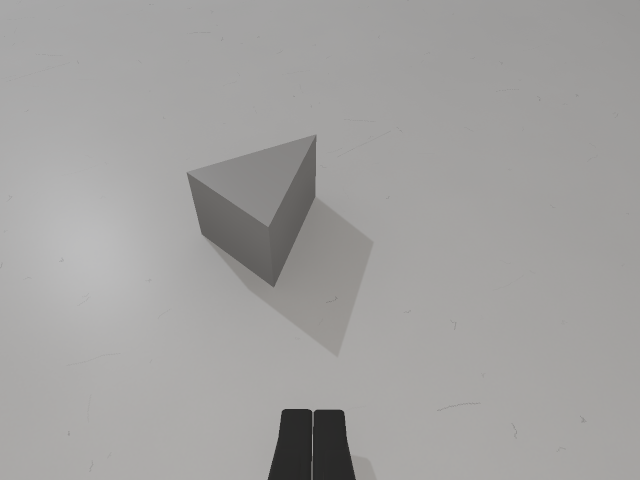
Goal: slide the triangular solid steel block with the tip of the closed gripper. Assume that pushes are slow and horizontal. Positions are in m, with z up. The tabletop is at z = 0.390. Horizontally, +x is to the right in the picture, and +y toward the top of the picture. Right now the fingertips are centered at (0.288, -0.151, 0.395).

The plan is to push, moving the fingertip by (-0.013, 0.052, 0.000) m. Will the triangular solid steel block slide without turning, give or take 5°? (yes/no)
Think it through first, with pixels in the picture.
The push goes from (312, 426) to (270, 253).
In the picture, it goes mostly up.
The center of mass is at (261, 208). Projected to the push's height, it's at (263, 225).
The push's line passes through the center of mass.
Pushing up, through the center of mass, slides it with almost no turn.
Answer: yes

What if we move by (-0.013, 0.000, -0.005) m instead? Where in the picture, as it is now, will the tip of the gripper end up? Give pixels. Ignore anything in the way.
(258, 433)

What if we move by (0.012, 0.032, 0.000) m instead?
(357, 309)

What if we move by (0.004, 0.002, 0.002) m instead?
(330, 412)

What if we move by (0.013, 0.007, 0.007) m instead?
(367, 386)
